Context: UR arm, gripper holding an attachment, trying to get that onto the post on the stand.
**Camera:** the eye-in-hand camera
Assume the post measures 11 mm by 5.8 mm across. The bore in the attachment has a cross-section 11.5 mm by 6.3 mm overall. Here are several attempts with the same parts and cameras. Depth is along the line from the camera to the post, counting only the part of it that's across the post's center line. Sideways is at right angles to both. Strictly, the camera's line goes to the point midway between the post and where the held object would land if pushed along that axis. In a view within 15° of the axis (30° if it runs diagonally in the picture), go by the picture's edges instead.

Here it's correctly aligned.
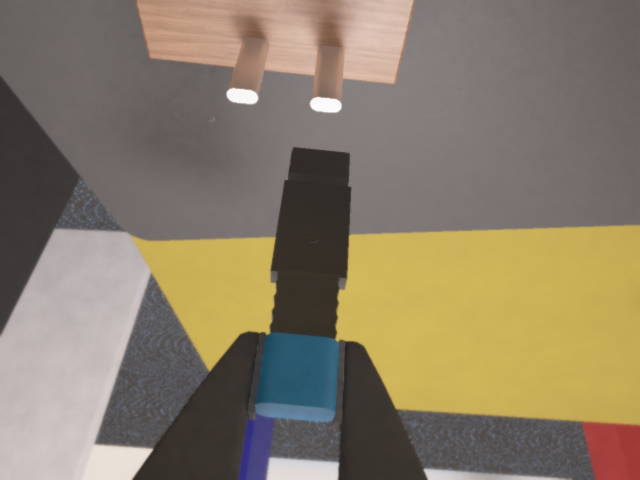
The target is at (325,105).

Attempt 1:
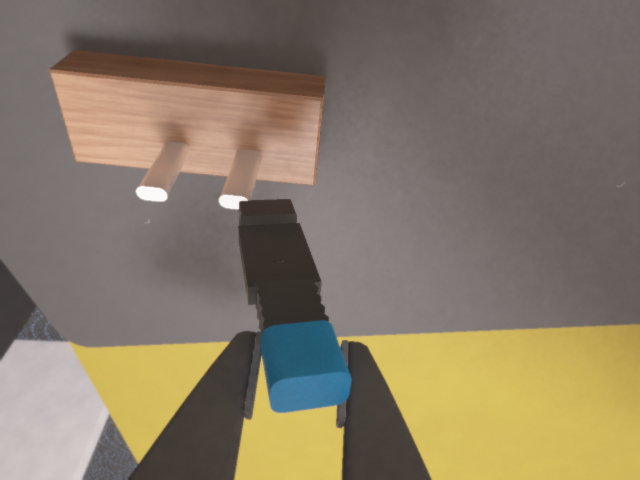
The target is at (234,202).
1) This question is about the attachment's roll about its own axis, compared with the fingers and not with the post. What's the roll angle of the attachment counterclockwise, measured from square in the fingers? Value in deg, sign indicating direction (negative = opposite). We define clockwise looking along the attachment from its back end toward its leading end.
+1.2

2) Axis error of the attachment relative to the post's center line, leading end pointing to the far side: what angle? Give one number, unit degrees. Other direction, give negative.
+12.2

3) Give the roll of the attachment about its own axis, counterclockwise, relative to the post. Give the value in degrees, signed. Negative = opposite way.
0.0

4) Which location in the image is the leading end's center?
(265,215)

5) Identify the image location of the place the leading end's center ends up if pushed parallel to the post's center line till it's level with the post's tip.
(267,204)

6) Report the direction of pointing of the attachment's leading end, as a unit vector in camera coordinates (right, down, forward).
[-0.22, -0.53, 0.82]

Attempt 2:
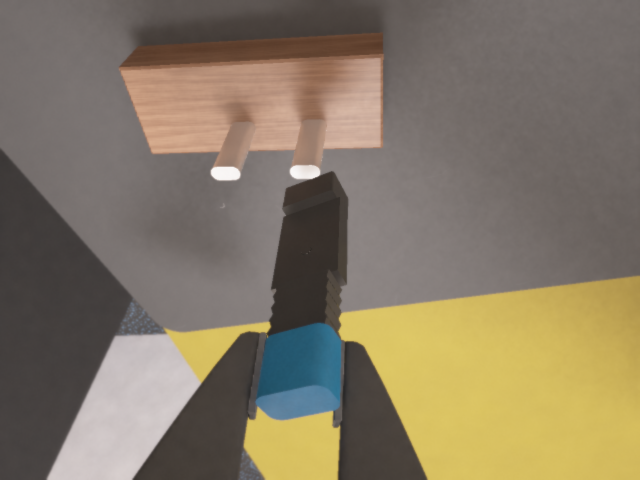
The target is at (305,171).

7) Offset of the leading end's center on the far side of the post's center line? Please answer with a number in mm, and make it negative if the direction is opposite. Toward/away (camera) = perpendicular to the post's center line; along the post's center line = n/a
-1.6

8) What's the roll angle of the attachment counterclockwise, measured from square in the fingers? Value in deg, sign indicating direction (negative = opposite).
+30.4

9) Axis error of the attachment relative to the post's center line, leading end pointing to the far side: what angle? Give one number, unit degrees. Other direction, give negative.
+2.8

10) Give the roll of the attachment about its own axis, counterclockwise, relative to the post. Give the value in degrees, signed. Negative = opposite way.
+20.7

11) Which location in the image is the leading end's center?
(317,193)

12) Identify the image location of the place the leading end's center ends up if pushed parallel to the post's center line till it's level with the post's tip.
(320,170)

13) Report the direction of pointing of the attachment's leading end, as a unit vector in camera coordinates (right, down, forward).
[0.05, -0.66, 0.75]

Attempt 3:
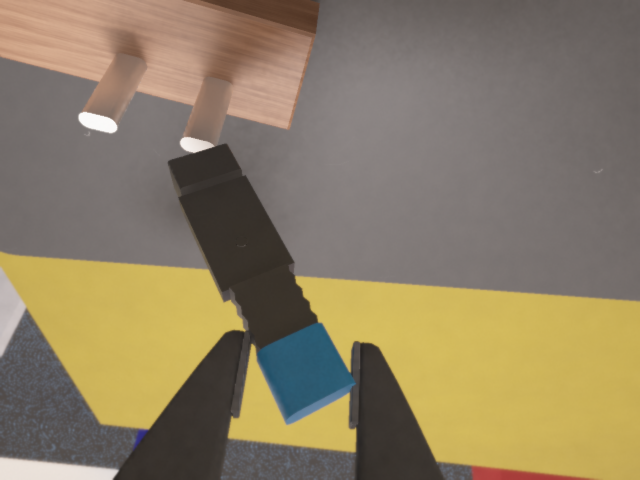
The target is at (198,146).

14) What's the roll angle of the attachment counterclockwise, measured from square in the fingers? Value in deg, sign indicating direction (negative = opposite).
-1.9

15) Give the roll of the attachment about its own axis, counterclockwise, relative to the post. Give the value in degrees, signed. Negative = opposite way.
+10.9

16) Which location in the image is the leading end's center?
(200,165)

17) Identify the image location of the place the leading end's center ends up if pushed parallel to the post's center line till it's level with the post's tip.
(205,148)

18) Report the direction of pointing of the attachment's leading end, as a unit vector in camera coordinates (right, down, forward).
[-0.47, -0.77, 0.44]

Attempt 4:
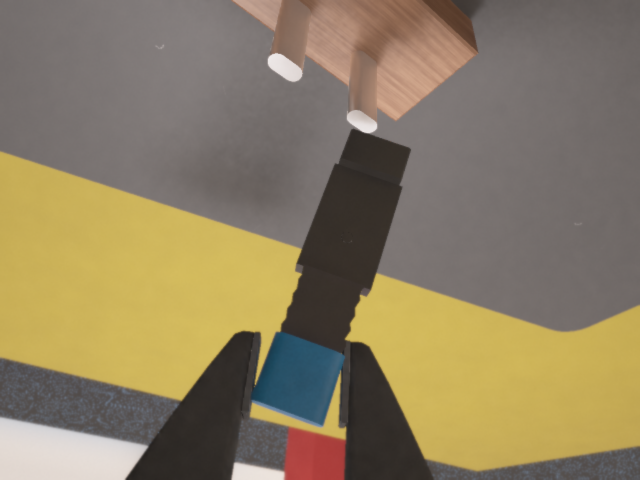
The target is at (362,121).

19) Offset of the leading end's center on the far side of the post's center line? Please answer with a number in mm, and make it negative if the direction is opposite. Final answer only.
-1.2

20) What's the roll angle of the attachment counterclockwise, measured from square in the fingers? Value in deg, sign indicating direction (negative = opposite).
-3.0

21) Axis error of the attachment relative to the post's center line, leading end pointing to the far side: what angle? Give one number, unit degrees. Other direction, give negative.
-9.1

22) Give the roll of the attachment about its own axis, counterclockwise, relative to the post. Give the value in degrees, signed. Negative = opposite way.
+29.5

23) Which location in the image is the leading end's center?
(376,150)

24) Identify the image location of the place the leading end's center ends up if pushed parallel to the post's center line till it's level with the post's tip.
(377,118)

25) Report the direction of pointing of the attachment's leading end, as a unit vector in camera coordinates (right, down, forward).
[0.32, -0.86, 0.41]

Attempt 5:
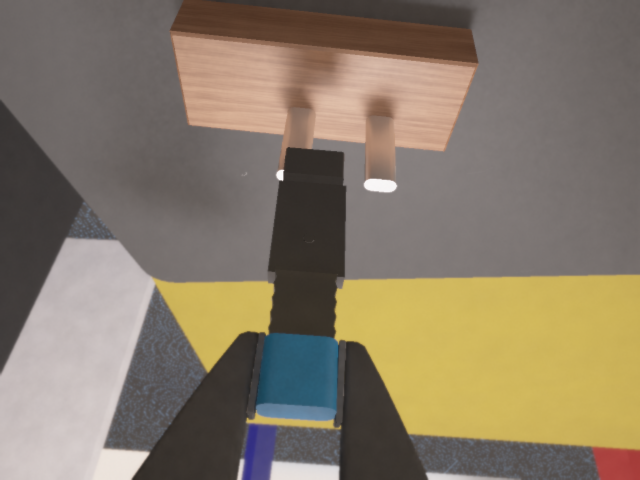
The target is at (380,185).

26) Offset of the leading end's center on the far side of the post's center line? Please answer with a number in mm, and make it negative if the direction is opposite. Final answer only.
-11.1

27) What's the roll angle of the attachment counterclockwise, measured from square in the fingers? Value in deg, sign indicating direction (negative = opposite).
0.0

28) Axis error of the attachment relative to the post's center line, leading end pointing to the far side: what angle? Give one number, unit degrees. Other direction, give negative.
-0.1

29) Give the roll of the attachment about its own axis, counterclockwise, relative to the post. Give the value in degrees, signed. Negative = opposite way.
0.0

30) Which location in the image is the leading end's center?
(314,163)

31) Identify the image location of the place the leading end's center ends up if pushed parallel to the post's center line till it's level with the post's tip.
(314,159)

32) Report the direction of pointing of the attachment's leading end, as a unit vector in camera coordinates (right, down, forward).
[0.05, -0.81, 0.59]

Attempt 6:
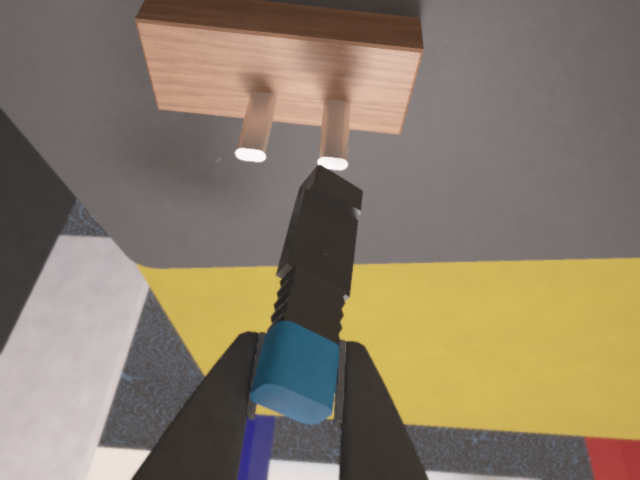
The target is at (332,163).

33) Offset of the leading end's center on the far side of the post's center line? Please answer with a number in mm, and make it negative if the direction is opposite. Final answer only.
-3.4

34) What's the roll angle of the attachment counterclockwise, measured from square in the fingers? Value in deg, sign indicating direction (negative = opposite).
-28.0

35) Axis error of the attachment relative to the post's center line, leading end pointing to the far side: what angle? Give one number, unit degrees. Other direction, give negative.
+10.3

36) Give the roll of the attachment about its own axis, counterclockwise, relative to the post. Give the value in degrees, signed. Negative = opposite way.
-27.7

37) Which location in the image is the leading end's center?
(331,189)

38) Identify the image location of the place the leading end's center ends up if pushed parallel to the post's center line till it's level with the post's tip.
(333,156)

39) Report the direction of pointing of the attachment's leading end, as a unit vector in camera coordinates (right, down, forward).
[0.13, -0.68, 0.72]
